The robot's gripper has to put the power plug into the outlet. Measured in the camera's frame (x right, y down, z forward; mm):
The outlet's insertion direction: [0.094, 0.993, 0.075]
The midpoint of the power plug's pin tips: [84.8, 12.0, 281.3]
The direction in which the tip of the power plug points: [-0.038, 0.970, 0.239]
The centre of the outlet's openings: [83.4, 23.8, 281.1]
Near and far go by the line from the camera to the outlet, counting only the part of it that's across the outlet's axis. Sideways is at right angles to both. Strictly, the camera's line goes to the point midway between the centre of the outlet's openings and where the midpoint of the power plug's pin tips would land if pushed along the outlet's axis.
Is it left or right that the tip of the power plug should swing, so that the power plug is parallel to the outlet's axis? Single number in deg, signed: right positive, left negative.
10
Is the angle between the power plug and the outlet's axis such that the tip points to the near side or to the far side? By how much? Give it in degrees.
7° to the far side
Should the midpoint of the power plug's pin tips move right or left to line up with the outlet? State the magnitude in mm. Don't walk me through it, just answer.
2 mm left
